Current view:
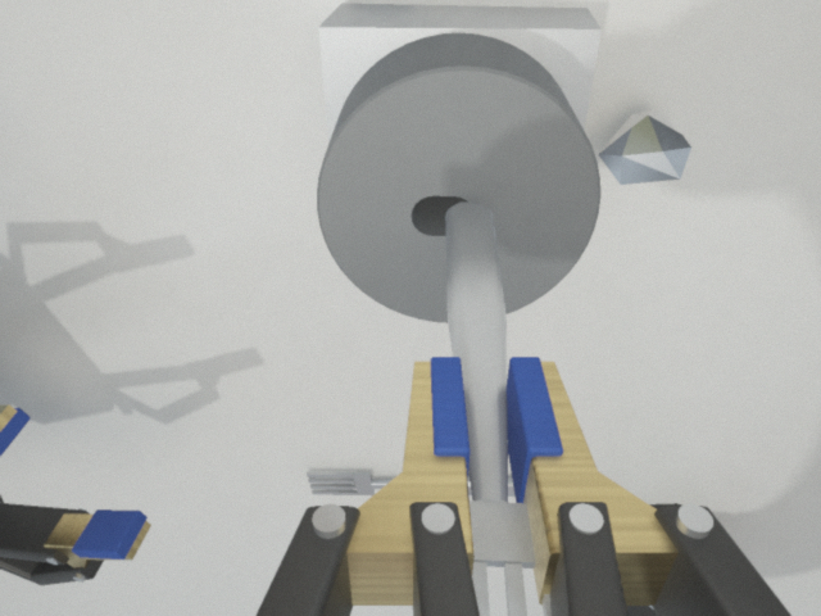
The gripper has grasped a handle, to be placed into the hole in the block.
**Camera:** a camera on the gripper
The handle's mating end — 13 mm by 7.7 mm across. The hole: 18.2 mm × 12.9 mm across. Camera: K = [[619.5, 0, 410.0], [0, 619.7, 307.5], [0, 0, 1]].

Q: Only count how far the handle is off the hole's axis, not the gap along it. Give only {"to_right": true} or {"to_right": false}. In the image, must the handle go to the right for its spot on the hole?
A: {"to_right": false}
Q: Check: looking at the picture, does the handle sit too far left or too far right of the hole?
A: Too far right
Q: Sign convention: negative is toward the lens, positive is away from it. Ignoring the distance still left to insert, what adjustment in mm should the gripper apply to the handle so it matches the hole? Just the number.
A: 4
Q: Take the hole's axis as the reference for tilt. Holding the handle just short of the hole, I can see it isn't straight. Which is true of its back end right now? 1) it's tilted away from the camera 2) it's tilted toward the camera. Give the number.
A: 1
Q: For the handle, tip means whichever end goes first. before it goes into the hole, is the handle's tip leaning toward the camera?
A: yes
